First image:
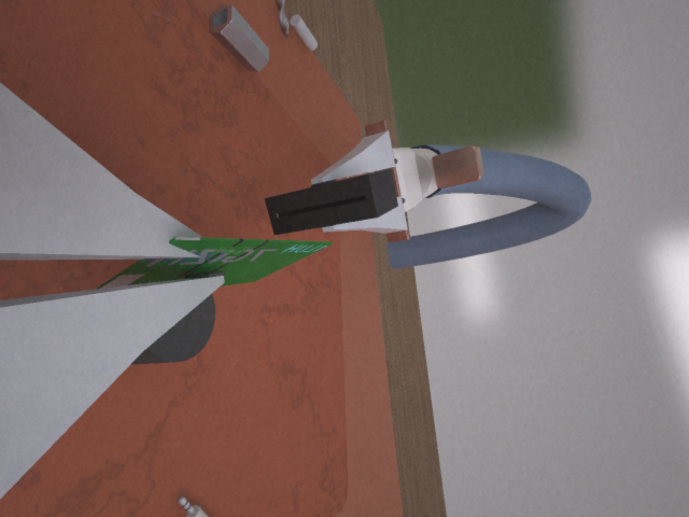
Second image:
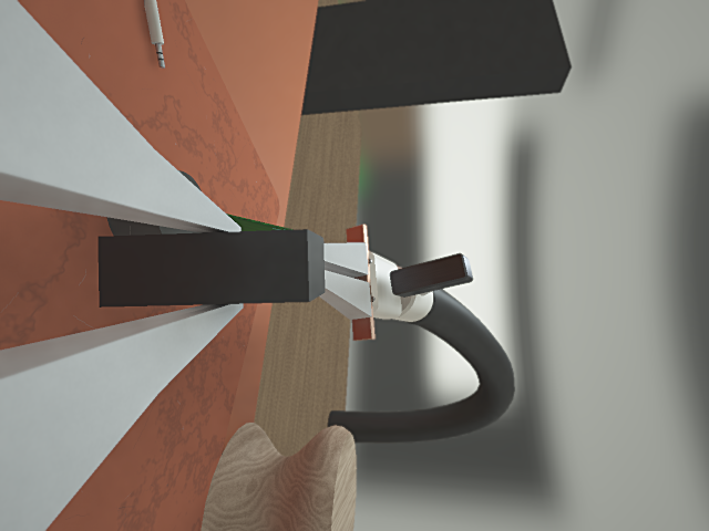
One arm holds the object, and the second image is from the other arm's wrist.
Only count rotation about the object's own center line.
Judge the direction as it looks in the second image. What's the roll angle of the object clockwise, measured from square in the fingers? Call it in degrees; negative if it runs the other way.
19
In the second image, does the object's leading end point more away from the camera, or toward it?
toward
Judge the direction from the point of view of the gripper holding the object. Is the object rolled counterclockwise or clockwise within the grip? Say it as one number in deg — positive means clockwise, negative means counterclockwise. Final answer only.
-19
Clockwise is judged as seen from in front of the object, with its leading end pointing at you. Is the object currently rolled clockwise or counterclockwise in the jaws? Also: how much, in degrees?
clockwise, 19 degrees
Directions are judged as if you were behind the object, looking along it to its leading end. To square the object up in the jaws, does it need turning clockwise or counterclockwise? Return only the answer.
clockwise
